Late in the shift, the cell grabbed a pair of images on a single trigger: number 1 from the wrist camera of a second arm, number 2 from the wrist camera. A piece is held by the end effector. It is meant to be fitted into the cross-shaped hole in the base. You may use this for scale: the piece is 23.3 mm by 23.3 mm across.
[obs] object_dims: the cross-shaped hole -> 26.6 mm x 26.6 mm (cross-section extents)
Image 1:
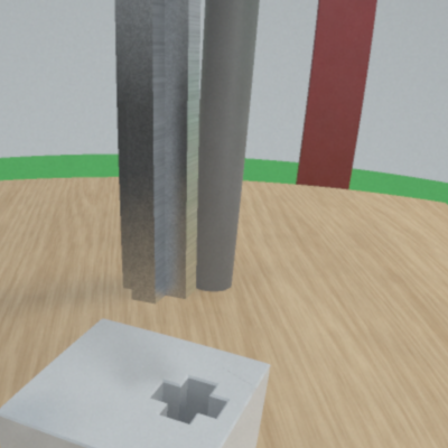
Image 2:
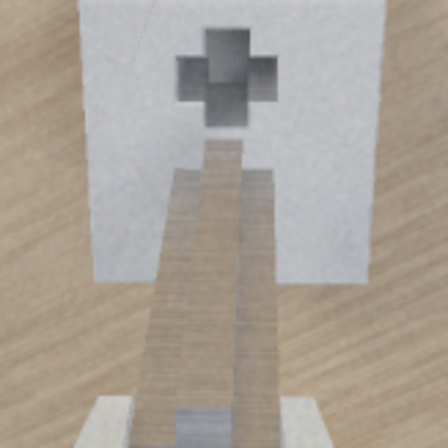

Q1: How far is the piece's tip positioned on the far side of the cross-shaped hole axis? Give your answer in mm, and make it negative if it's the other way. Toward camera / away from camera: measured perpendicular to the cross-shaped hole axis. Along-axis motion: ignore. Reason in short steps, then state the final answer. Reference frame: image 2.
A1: Image 2: tip at [223, 185], cross-shaped hole at [227, 80]
Image 1: tip at [159, 288], cross-shaped hole at [188, 398]
Let g be the gap along the axis, d the offset away from image 2's camera, and s the offset to the right in image 2
s ≈ 0.0 mm
In image 2 it looks 24.4 mm out along the axis: 0.26 g + 0.96 d = 24.4
In image 1 it looks 36.5 mm out along the axis: 0.8 g + 0.23 d - 0.55 s = 36.5
Solving: g = 41.6 mm, d = 14.2 mm
=> 14.2
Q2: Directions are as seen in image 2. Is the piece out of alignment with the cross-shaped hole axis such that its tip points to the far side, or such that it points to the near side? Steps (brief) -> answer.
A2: Tip at [223, 185]
50 mm back along its center line: [216, 288]
If it were straight, that would be at [221, 275]
The difference has a component of 13.5 px to the far side
At about 4.57 px/mm, that's 13.5 / 4.57 = 3.0 mm
Its tail end leans asin(3.0 / 50) = 3° that way, so its tip points to the near side
=> Near side
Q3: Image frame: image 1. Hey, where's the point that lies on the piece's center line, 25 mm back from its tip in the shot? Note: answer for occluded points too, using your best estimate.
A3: [158, 218]
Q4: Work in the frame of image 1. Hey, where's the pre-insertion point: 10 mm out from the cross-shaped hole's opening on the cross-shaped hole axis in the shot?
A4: [190, 376]
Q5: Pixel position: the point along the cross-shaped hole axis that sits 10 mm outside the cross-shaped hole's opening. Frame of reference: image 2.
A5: [226, 90]
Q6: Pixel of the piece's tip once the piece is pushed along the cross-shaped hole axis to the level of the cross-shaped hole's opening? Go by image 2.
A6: [225, 131]
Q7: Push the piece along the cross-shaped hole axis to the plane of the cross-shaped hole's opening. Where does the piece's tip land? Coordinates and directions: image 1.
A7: [155, 387]
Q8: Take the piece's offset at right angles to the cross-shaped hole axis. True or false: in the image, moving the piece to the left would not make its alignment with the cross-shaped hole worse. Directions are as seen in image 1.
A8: False
